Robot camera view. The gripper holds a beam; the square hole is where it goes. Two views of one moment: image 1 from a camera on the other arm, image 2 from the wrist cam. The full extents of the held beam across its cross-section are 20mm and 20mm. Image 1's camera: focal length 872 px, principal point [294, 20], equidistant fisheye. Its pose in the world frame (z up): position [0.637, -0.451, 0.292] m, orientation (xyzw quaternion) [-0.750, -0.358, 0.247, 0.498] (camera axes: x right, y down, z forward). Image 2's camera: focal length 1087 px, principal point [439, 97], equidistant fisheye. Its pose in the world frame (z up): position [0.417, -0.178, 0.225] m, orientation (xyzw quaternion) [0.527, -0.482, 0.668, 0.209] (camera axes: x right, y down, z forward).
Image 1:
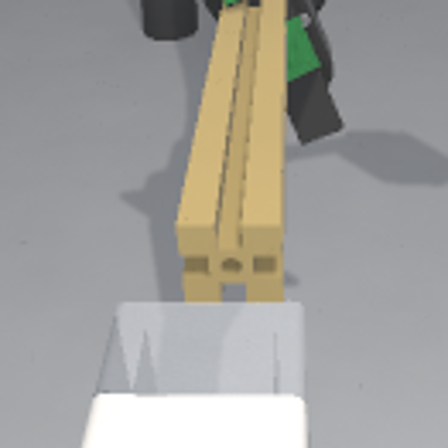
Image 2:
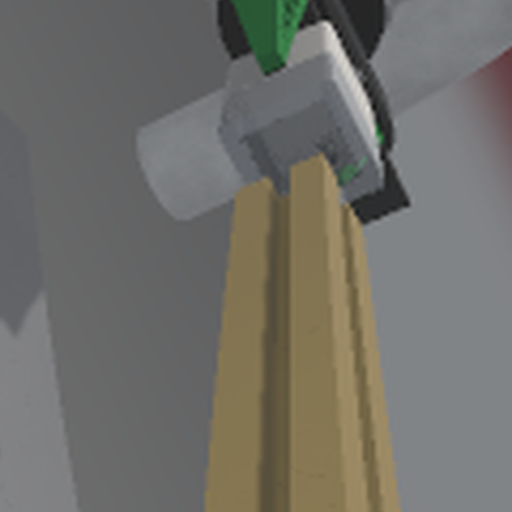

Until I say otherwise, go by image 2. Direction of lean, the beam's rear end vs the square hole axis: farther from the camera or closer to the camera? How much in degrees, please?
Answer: 0°

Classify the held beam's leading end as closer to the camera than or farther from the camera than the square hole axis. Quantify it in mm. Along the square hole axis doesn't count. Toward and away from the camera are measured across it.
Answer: 0.7 mm closer

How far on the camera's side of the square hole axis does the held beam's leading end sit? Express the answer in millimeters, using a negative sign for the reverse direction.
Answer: +0.7

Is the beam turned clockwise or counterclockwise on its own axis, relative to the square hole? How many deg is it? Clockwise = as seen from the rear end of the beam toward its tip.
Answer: 0°

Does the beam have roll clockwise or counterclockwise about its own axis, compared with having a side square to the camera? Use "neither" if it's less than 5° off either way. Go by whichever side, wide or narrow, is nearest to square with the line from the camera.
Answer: counterclockwise

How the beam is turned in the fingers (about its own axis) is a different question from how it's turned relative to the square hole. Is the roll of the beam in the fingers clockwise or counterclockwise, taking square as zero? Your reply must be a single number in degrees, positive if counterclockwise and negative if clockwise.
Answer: +21
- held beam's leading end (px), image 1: [231, 266]
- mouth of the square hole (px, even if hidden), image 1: [215, 369]
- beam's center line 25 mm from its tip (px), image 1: [237, 198]
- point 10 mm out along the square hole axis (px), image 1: [219, 331]
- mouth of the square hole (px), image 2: [301, 157]
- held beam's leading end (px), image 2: [300, 210]
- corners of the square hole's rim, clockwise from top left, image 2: [241, 138], [323, 102], [361, 176], [281, 211]
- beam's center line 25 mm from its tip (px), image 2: [300, 268]
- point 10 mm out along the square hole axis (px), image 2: [301, 175]
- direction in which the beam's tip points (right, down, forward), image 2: [-0.12, -0.35, 0.93]
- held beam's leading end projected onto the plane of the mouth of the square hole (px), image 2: [299, 155]
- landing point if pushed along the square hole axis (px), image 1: [220, 370]
